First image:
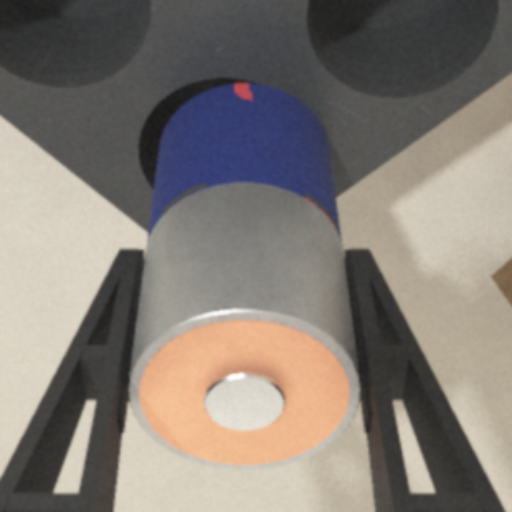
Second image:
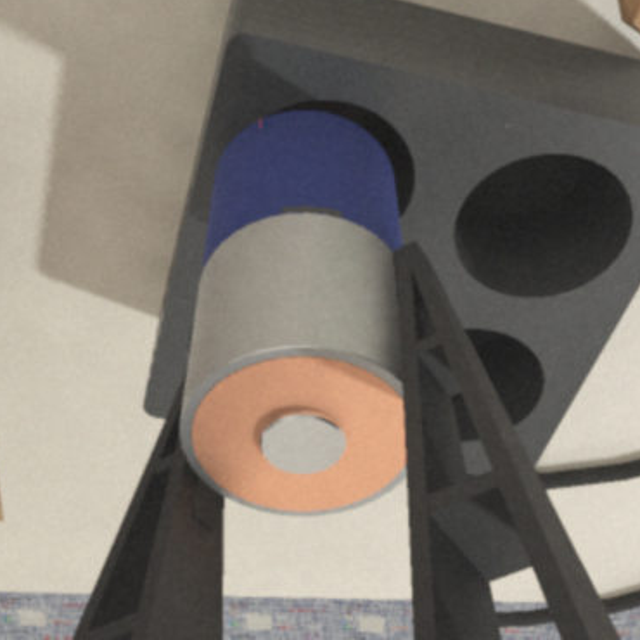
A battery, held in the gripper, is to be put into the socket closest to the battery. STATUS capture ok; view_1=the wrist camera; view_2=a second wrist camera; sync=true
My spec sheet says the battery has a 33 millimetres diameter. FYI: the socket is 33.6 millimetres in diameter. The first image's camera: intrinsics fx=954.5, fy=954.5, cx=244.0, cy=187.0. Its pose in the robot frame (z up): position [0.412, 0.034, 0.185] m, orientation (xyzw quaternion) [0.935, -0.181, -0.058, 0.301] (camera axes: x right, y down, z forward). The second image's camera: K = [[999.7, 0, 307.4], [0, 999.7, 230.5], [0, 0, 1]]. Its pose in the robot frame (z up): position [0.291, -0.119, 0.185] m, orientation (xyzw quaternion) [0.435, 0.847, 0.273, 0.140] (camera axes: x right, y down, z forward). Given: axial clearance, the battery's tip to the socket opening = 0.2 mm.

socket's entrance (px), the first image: (225, 153)
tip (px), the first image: (244, 157)
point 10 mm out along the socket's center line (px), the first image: (224, 184)
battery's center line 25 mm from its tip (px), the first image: (244, 238)
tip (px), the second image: (304, 188)
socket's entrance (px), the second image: (323, 181)
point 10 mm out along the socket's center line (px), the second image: (324, 212)
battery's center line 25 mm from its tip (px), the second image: (303, 272)
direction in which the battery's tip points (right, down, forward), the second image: [0.00, -0.58, 0.81]
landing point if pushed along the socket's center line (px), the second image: (304, 188)
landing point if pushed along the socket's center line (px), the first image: (244, 156)
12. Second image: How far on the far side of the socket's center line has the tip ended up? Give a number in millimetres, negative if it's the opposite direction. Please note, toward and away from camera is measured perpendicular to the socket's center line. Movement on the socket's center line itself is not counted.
1
